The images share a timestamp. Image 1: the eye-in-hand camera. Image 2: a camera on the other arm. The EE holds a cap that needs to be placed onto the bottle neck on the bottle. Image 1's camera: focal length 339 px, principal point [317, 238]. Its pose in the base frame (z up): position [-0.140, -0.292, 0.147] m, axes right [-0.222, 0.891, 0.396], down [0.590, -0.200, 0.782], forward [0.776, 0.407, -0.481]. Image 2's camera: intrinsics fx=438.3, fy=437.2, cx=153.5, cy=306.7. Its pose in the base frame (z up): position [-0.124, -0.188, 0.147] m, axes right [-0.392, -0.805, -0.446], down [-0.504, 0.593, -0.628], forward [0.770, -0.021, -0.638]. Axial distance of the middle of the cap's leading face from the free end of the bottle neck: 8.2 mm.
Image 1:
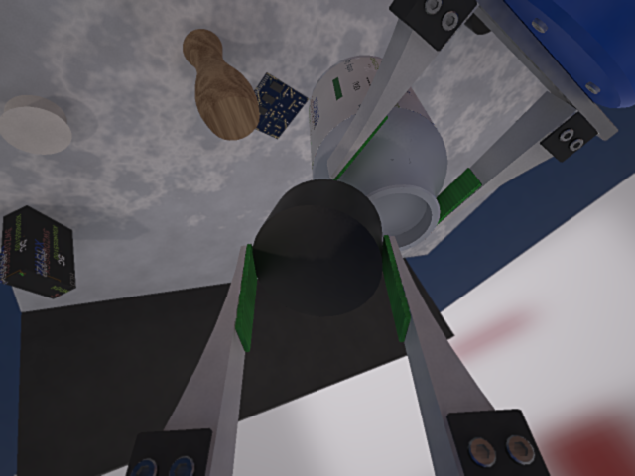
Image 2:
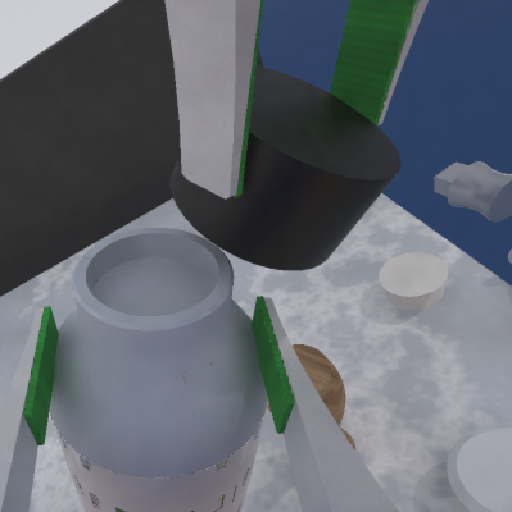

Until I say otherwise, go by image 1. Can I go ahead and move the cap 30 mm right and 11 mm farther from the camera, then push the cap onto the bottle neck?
Not yet. Swing the cap's back end 8 degrees right and 18 degrees farther from the camera, pivoting on its leading end. Then make that move, and guide it straight on.
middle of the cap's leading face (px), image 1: [325, 232]
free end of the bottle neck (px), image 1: [393, 223]
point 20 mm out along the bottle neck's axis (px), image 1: [403, 255]
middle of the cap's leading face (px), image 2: [253, 207]
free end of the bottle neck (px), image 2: [152, 270]
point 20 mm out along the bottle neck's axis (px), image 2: [148, 201]
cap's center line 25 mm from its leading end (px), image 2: [301, 122]
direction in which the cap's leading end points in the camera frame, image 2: [-0.29, 0.63, 0.72]
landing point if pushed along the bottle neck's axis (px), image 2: [249, 233]
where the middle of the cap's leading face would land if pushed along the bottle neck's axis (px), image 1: [324, 219]
